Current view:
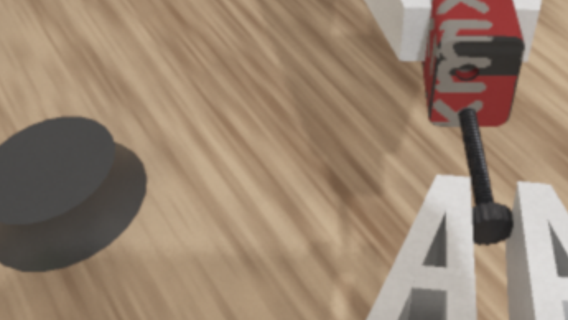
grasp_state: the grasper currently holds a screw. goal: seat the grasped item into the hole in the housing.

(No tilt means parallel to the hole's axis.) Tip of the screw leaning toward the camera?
Yes
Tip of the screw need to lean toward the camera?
No
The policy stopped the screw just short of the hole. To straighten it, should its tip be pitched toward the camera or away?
Its tip should be pitched away from the camera.
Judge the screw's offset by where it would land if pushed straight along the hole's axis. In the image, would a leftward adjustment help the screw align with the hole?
No
